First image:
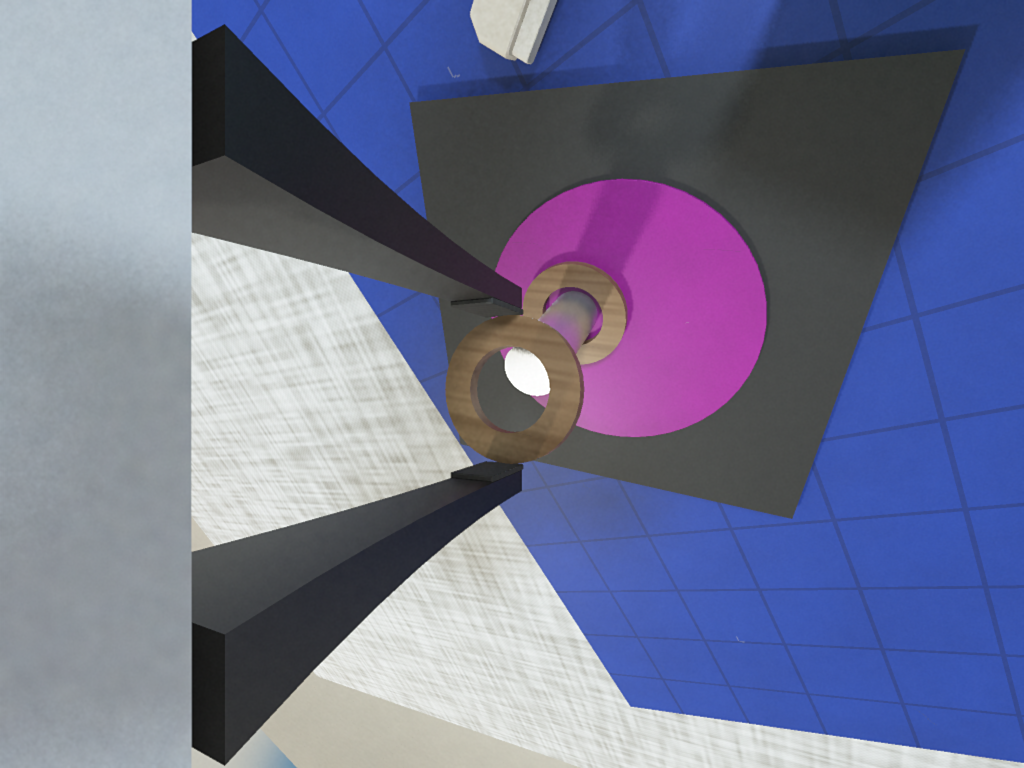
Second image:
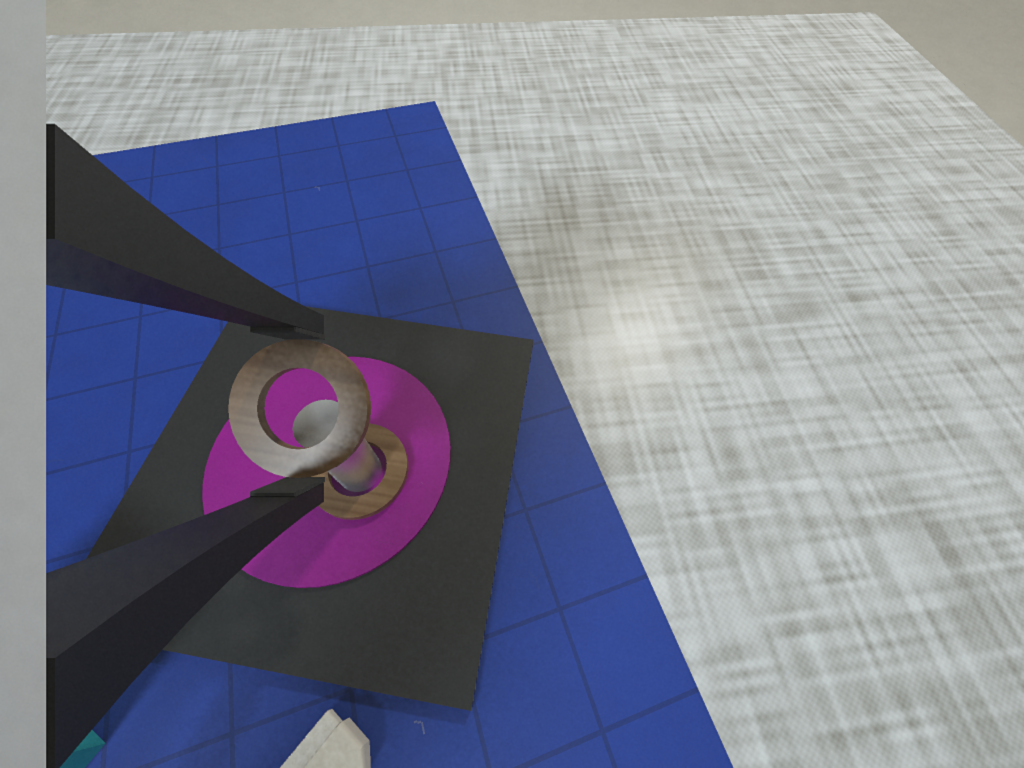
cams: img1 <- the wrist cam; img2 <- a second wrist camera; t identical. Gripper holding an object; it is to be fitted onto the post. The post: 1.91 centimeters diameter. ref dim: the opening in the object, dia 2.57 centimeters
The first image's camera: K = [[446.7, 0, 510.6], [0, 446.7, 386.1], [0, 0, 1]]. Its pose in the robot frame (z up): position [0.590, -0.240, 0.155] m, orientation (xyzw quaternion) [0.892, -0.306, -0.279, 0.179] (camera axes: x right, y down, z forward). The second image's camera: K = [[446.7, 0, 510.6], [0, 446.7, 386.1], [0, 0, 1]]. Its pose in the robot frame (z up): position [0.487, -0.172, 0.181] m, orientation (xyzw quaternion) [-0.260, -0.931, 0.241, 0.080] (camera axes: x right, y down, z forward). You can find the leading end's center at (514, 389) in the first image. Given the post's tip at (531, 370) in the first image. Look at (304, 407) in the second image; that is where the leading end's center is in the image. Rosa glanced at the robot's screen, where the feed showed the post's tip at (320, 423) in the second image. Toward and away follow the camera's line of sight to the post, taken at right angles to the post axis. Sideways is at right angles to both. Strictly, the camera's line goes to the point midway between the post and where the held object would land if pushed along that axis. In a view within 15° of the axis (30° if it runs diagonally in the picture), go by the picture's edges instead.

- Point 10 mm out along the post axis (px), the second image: (310, 411)
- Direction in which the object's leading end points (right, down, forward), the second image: [0.00, 0.00, 1.00]
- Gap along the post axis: 14.4 mm
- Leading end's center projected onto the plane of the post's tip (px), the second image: (319, 426)
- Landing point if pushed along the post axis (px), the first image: (531, 367)

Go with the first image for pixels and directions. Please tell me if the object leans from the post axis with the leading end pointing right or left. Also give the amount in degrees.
Right, 18.9°

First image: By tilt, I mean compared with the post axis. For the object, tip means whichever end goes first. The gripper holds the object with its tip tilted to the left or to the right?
The tip is tilted to the right.

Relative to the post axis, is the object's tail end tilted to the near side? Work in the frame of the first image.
Yes

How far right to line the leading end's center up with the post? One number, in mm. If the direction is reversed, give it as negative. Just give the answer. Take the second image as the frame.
0.8

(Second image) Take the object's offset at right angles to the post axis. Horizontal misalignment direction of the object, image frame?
left
